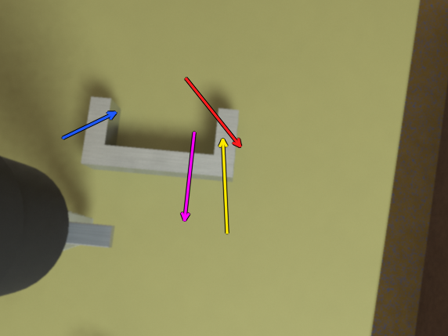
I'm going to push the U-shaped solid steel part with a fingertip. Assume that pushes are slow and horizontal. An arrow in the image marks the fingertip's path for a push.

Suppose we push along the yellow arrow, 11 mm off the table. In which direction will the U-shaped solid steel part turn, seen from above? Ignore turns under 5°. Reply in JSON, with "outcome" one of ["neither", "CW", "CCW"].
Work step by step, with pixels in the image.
The push goes from (227, 232) to (222, 139).
In the image, it goes mostly up.
The center of mass is at (162, 150).
The push's line passes right of the center of mass.
Pushing up, right of the center of mass, turns it counterclockwise.
Answer: {"outcome": "CCW"}
